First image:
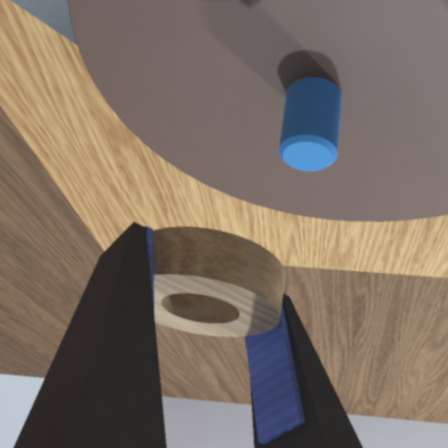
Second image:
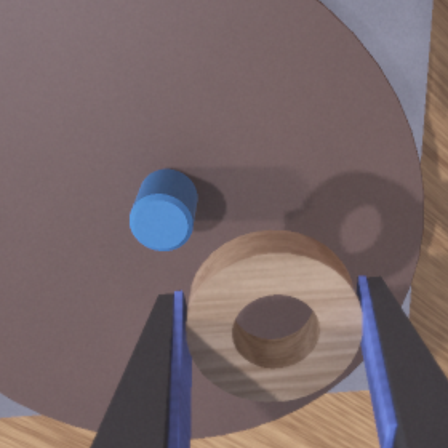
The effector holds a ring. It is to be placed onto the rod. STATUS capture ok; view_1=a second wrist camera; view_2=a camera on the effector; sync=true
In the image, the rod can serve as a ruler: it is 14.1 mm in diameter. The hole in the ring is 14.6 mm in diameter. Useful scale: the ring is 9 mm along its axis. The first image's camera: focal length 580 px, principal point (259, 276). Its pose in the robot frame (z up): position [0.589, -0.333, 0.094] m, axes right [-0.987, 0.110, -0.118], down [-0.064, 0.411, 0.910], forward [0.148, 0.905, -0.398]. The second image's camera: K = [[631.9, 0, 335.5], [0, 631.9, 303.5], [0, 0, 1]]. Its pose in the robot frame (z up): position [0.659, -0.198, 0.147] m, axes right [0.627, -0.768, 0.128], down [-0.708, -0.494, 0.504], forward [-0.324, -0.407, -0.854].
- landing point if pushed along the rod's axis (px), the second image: (265, 220)
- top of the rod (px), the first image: (307, 157)
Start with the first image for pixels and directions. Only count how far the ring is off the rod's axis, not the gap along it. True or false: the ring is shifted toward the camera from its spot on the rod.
True
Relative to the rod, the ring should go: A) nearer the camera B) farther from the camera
B
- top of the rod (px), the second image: (160, 225)
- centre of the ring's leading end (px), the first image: (208, 264)
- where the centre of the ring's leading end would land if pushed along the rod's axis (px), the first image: (235, 103)
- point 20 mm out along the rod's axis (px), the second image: (150, 265)
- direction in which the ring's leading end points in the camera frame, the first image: [0.13, -0.90, 0.41]
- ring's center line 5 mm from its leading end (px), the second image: (274, 319)
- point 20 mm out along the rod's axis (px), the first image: (300, 229)
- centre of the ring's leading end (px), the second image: (272, 304)
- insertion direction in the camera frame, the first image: [0.12, -0.91, 0.40]
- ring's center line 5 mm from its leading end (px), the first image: (204, 288)
